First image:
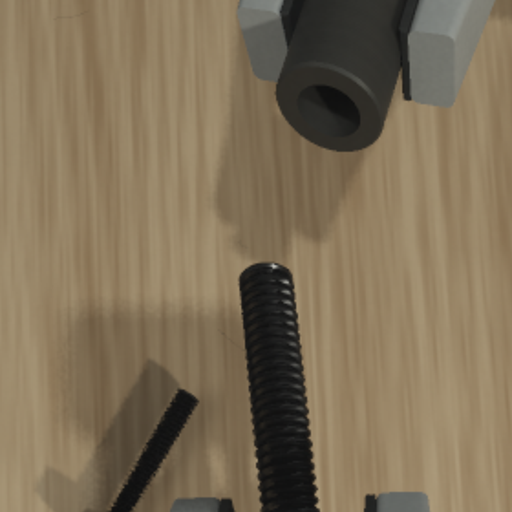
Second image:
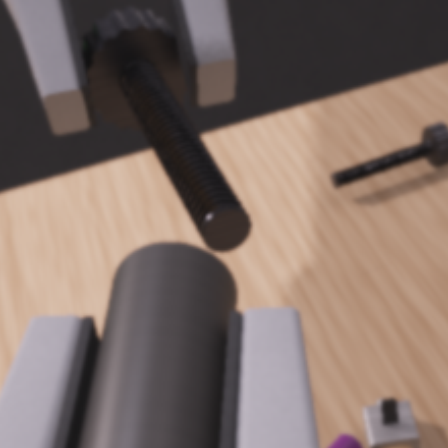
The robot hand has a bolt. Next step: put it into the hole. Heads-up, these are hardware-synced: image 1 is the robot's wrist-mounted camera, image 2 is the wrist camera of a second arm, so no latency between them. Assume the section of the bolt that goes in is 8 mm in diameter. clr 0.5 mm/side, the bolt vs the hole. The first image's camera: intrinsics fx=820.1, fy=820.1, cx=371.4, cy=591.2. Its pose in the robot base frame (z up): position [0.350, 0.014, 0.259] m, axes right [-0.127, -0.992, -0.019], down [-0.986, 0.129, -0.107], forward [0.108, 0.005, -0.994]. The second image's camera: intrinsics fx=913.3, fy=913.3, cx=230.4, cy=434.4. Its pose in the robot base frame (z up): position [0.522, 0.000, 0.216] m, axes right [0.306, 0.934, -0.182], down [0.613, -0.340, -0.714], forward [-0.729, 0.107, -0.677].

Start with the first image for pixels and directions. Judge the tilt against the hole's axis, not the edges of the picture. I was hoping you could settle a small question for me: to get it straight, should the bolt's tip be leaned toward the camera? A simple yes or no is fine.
Yes
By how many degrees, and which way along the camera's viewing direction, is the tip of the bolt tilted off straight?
8° away from the camera
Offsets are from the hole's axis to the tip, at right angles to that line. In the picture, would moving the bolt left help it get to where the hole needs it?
No
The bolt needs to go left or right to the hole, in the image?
Right
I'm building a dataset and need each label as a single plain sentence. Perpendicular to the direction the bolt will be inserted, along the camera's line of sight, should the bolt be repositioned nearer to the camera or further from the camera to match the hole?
It should be repositioned nearer to the camera.
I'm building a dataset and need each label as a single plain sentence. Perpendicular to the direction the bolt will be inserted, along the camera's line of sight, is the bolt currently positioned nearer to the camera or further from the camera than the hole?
It is positioned further from the camera.
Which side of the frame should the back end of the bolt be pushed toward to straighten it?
Left
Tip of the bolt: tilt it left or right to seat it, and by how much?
Right by 20°
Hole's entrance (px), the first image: [328, 111]
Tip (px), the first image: [265, 277]
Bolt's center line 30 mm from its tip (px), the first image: [286, 474]
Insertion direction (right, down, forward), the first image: [0.25, -0.95, 0.19]
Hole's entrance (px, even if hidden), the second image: [175, 290]
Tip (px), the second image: [227, 231]
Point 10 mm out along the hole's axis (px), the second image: [182, 239]
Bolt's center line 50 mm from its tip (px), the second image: [137, 77]
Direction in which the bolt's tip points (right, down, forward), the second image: [0.32, 0.69, -0.64]
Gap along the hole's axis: 0.0217 m
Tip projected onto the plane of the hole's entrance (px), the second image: [219, 335]
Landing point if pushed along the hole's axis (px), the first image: [306, 148]
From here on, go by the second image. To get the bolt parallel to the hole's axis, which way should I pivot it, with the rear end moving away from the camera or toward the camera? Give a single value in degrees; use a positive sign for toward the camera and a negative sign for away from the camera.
+5
